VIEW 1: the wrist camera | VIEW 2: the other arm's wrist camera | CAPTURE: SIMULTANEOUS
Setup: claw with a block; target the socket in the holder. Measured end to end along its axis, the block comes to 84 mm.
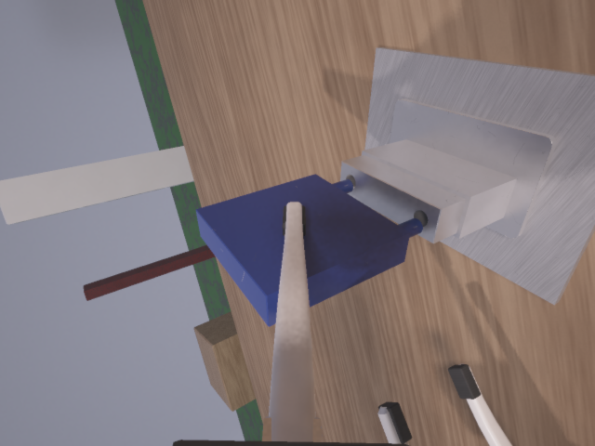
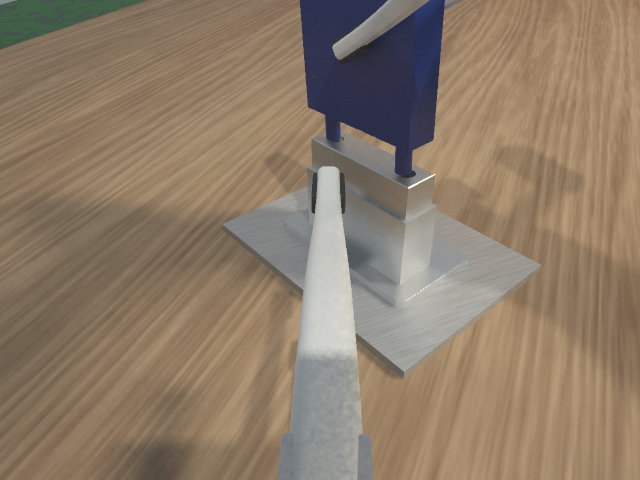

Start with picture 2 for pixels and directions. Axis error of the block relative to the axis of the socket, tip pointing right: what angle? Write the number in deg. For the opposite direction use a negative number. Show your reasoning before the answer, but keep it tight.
Tip at (366, 154)
50 mm back along its center line: (365, 46)
If it were straight, that would be at (370, 46)
The difference has a component of 4.6 px left
At about 2.41 px/mm, that's 4.6 / 2.41 = 1.9 mm
Its tail end leans asin(1.9 / 50) = 2° that way, so its tip points right
Answer: +2
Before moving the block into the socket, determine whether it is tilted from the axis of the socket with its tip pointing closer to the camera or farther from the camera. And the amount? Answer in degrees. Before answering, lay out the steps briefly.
If it were straight, the block would be seen about 63° from end-on
It's seen about 62° from end-on
Its tail end leans 63 - 62 = 1° closer to the camera, so its tip points farther from the camera
Answer: Farther, 1°
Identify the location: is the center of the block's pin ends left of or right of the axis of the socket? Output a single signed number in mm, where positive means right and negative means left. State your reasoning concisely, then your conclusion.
Tip at (366, 154), socket at (369, 154)
Gap along the axis ≈ 1.3 mm
Pushed straight in, it lands at (366, 156)
Its miss has a component of 3.3 px left
Scale that way ≈ 2.1 px/mm
Offset = 3.3 / 2.1 = 1.6 mm
Answer: -1.6
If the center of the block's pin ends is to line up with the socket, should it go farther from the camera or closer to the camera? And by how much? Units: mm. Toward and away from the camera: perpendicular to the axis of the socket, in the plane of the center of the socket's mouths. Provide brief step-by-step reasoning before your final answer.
Picture 2: tip at (366, 154), socket at (369, 154)
Picture 1: tip at (380, 203), socket at (382, 198)
Let g be the gap along the axis, d the offset away from picture 2's camera, and s the offset to the right in picture 2
s ≈ -1.6 mm
In picture 2 it looks 0.3 mm out along the axis: 0.89 g + 0.46 d = 0.3
In picture 1 it looks 2.2 mm across the axis (down is positive): -0.99 d - 0.14 s = 2.2
Solving: g = 1.4 mm, d = -2.0 mm
Answer: Farther, 2.0 mm
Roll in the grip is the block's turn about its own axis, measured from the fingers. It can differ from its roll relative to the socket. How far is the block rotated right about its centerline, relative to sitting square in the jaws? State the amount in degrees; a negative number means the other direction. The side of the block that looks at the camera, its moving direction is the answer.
-1
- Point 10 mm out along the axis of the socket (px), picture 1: (367, 203)
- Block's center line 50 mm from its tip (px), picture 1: (296, 234)
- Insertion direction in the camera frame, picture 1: [0.84, -0.28, 0.46]
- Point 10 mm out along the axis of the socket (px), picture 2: (370, 135)
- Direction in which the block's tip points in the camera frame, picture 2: [0.06, 0.79, 0.60]
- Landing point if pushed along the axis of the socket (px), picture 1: (382, 203)
